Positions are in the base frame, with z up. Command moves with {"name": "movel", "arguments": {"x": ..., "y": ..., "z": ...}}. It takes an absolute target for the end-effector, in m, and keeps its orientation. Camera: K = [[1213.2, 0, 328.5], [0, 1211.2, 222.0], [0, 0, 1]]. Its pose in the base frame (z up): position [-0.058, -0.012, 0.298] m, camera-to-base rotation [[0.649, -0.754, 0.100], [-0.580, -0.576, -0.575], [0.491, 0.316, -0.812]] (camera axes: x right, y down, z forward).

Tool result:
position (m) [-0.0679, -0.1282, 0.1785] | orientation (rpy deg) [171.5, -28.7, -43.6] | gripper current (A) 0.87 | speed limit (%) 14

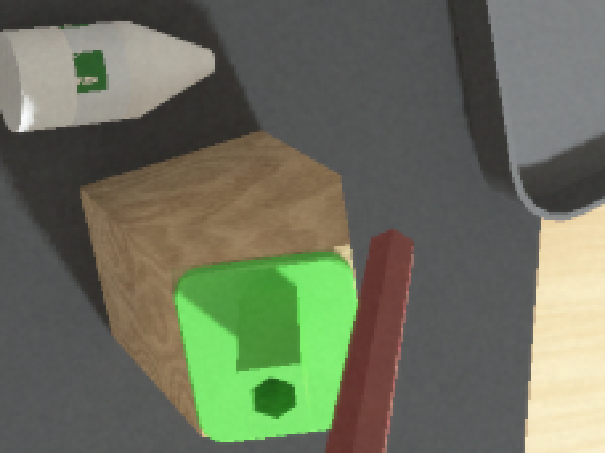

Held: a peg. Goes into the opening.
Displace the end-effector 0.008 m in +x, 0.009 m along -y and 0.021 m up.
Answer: {"name": "movel", "arguments": {"x": -0.0599, "y": -0.1372, "z": 0.1995}}
